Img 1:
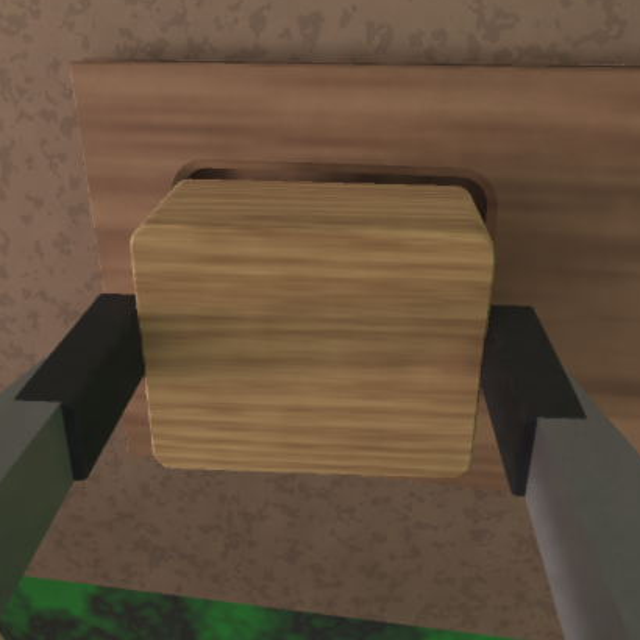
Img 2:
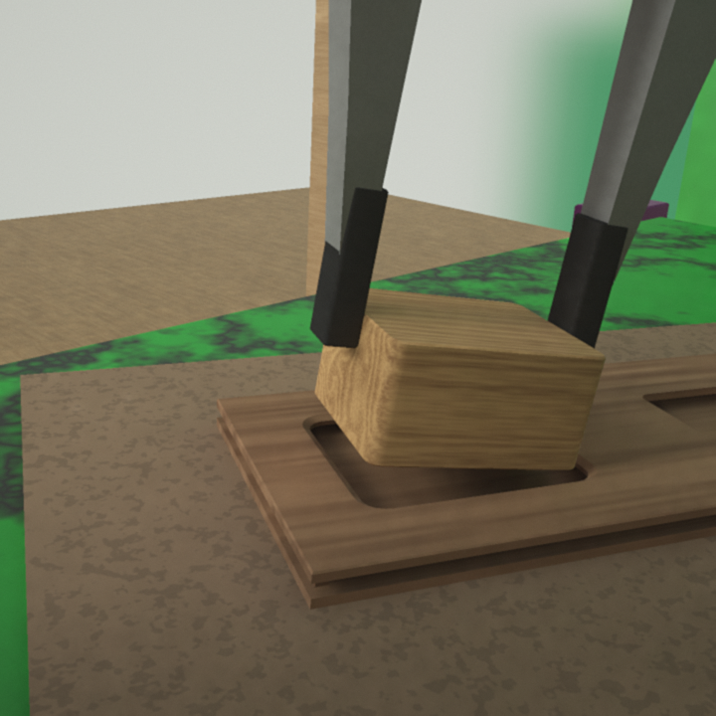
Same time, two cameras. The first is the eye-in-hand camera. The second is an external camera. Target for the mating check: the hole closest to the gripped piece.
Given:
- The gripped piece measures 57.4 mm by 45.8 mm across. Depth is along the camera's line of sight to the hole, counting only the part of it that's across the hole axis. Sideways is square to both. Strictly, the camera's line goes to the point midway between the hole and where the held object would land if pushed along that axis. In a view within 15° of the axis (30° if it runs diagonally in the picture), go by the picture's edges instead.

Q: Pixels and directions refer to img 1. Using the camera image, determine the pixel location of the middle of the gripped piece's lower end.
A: (320, 294)
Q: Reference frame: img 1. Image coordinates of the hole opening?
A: (329, 293)
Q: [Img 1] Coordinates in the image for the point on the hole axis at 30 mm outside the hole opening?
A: (298, 355)
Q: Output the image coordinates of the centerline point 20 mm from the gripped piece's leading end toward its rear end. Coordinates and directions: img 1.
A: (315, 336)
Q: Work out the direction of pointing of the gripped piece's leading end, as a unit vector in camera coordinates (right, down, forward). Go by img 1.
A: [0.04, -0.46, 0.89]
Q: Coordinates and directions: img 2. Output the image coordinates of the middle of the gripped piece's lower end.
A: (439, 429)
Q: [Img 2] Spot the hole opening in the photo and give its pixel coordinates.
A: (444, 445)
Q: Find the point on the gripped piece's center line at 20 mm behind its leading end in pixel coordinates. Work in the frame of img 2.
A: (456, 357)
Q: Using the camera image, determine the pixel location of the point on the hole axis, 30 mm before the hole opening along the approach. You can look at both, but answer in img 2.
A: (454, 337)
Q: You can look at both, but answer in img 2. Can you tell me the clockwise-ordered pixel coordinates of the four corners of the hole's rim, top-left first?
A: (304, 418), (500, 398), (597, 474), (369, 507)
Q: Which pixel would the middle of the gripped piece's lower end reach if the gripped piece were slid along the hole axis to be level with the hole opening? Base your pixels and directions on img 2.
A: (438, 443)
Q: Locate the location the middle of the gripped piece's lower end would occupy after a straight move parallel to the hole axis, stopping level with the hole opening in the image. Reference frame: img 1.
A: (324, 287)
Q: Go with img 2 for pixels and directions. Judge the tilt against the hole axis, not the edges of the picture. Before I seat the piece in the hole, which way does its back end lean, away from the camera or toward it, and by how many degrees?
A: Away from the camera, by 3 degrees.
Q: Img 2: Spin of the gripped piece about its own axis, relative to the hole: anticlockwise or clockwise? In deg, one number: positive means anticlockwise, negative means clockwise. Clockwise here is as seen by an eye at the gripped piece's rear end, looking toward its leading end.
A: -1
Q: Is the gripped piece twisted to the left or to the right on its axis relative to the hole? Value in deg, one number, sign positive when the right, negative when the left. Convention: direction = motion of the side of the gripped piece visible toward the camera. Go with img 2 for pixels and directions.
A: -1
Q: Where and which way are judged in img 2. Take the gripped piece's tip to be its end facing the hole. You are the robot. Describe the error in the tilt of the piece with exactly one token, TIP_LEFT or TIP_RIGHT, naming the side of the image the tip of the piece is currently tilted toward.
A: TIP_LEFT
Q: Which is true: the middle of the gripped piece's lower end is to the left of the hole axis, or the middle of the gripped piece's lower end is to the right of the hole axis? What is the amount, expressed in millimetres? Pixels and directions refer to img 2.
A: 1.6 mm left
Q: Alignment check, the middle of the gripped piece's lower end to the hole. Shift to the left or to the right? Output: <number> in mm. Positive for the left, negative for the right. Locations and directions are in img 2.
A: -1.6
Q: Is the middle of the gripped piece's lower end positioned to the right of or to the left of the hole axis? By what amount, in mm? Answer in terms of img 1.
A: 1.5 mm left
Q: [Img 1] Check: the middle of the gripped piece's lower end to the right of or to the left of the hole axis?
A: left
